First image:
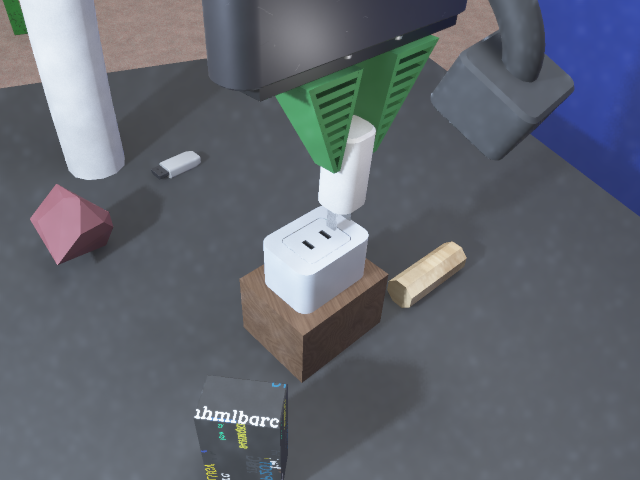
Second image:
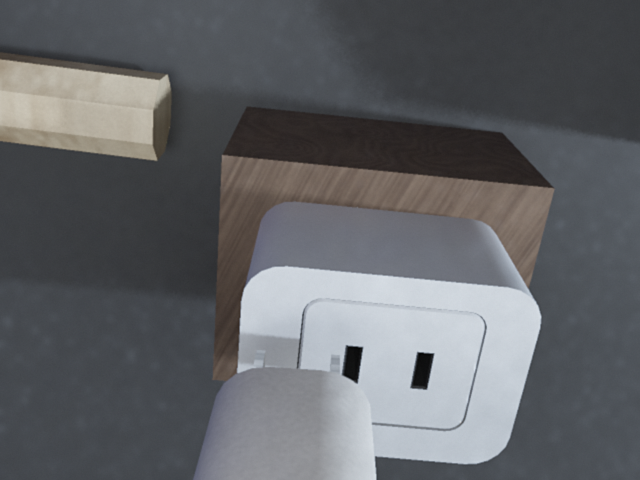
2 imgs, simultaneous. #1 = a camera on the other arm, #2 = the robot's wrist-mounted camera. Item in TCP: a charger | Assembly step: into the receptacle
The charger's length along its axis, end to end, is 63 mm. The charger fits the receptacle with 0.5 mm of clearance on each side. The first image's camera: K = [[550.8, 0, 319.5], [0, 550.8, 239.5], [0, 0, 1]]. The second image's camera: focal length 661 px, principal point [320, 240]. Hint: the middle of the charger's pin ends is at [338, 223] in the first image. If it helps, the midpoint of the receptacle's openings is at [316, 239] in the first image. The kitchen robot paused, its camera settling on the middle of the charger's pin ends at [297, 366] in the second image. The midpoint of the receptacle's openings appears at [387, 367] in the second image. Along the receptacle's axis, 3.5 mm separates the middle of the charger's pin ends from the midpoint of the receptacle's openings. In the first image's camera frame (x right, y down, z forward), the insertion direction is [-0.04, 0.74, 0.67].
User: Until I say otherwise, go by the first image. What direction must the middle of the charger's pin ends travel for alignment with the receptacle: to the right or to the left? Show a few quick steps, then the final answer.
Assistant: Tip at [338, 223], receptacle at [316, 239]
Gap along the axis ≈ 3.5 mm
Pushed straight in, it lands at [338, 227]
Its miss has a component of 20.9 px to the right
Scale that way ≈ 1.79 px/mm
Offset = 20.9 / 1.79 = 11.7 mm
=> Left
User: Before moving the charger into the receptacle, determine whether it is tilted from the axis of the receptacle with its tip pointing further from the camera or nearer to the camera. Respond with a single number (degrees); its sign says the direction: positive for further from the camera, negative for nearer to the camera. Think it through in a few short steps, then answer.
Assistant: If it were straight, the charger would be seen about 49° from end-on
It's seen about 49° from end-on
Its back end leans 49 - 49 = 0°
=> 0
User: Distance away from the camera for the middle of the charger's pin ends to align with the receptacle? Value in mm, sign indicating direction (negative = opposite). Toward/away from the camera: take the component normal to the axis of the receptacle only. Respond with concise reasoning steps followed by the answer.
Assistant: The first image: tip at [338, 223], receptacle at [316, 239]
The second image: tip at [297, 366], receptacle at [387, 367]
Let g be the gap along the axis, d the offset away from the first image's camera, and s the offset to the right in the first image
s ≈ 11.7 mm
In the first image it looks 9.8 mm out along the axis: 0.74 g + 0.67 d - 0.02 s = 9.8
In the second image it looks -15.3 mm across the axis (right is positive): -0.88 d - 0.48 s = -15.3
Solving: g = 3.6 mm, d = 11.0 mm
=> -11.0
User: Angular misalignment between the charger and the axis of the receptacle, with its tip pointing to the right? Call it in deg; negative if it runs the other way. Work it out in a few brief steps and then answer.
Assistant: Tip at [338, 223]
50 mm back along its center line: [347, 148]
If it were straight, that would be at [344, 147]
The difference has a component of 2.7 px to the right
At about 2.0 px/mm, that's 2.7 / 2.0 = 1.4 mm
Its back end leans asin(1.4 / 50) = 2° that way, so its tip points to the left
=> -2
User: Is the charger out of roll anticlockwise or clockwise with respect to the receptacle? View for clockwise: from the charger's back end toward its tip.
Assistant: Anticlockwise
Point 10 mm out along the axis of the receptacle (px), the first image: [317, 225]
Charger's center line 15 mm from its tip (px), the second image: [292, 422]
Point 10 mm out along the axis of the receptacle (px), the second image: [392, 403]
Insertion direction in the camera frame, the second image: [0.01, -0.41, 0.91]
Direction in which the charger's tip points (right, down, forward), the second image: [0.02, -0.38, 0.92]
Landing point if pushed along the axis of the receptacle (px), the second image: [298, 355]
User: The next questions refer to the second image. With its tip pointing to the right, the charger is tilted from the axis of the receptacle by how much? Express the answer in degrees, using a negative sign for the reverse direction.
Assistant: 0
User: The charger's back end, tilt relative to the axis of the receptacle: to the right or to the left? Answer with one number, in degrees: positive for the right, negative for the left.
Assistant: 0
